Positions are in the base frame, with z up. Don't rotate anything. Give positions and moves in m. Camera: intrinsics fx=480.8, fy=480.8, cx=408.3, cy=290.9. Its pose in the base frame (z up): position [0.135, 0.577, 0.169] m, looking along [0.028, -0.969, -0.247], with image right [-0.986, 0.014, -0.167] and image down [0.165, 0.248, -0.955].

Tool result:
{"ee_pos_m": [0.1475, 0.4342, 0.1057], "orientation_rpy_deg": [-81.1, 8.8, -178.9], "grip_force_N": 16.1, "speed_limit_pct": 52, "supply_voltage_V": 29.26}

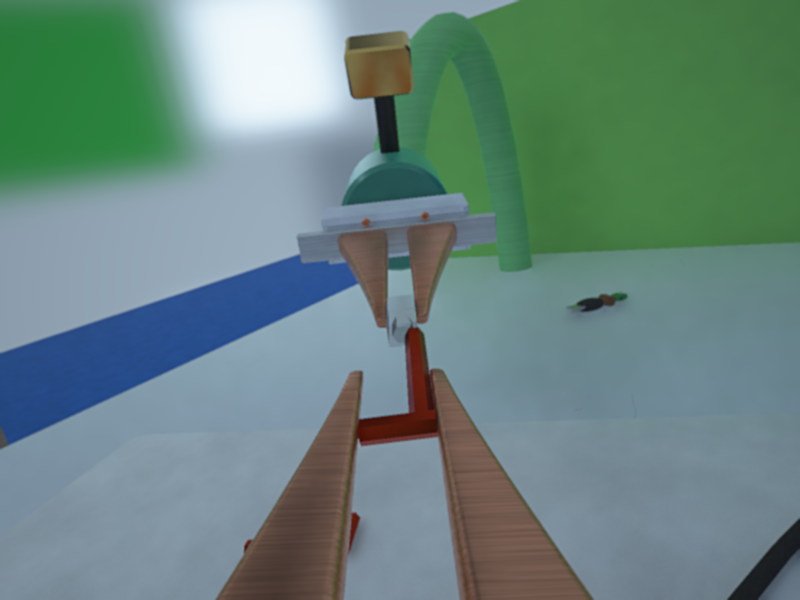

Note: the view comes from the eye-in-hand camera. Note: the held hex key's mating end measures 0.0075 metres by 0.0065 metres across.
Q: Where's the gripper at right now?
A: [0.1475, 0.4342, 0.1057]
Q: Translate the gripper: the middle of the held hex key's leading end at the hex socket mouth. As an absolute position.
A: [0.1517, 0.4341, 0.1063]
